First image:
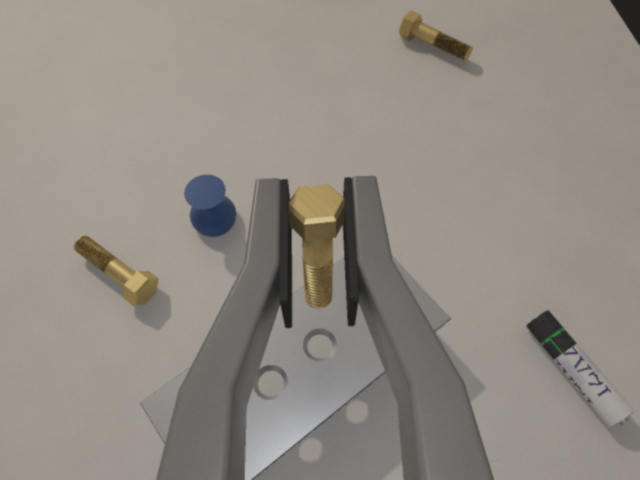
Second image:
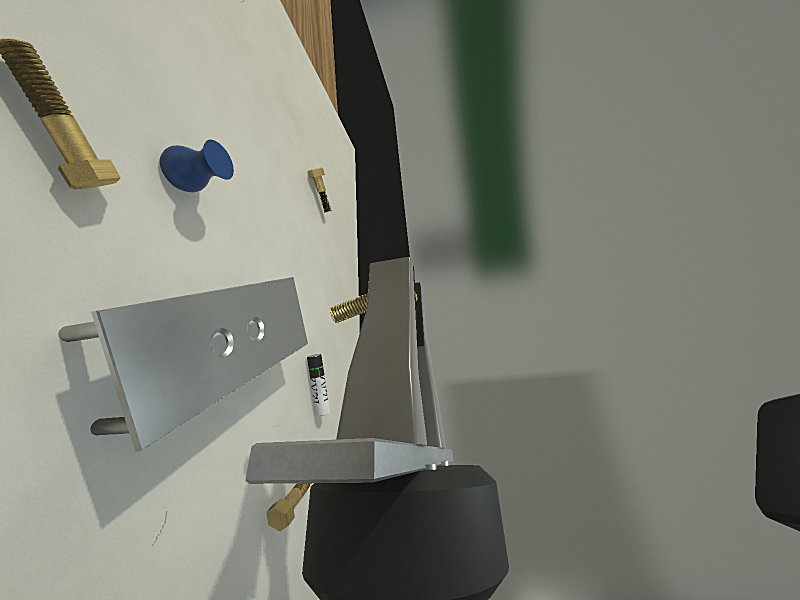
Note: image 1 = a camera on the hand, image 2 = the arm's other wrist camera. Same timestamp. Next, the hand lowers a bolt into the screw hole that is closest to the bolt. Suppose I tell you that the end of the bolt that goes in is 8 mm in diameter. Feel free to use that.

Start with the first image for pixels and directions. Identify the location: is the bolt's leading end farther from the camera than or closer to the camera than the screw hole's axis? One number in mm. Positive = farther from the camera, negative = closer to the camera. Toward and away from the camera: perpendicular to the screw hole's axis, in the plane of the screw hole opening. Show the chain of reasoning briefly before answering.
The first image: tip at x=318, y=297, screw hole at x=319, y=344
The second image: tip at x=333, y=315, screw hole at x=255, y=329
Let g be the gap along the axis, d the offset away from the first image's camera, and s the offset to the right in the first image
s ≈ 0.1 mm
In the first image it looks 13.0 mm out along the axis: 0.29 g + 0.96 d = 13.0
In the second image it looks 31.6 mm out along the axis: 0.79 g + 0.27 d + 0.55 s = 31.6
Solving: g = 39.4 mm, d = 1.6 mm
So: +1.6

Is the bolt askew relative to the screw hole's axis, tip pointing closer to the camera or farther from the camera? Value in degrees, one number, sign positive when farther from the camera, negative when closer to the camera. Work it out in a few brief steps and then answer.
Tip at x=318, y=297
30 mm back along its center line: x=317, y=224
If it were straight, that would be at x=317, y=250
The difference has a component of 28.0 px farther from the camera
At about 3.72 px/mm, that's 28.0 / 3.72 = 7.5 mm
Its rear end leans asin(7.5 / 30) = 14° that way, so its tip points closer to the camera
So: -14
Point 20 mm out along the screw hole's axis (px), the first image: x=319, y=326
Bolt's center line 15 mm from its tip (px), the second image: x=364, y=303
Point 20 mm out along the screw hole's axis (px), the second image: x=293, y=324
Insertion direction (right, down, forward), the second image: [-0.97, 0.14, 0.21]
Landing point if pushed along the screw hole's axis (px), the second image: x=256, y=325
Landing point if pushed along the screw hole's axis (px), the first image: x=319, y=340

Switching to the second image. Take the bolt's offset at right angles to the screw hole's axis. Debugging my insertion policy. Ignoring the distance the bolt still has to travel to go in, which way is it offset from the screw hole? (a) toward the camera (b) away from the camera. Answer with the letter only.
b

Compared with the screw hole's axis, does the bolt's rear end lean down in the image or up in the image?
Up

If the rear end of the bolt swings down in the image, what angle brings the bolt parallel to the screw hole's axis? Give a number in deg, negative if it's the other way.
+13
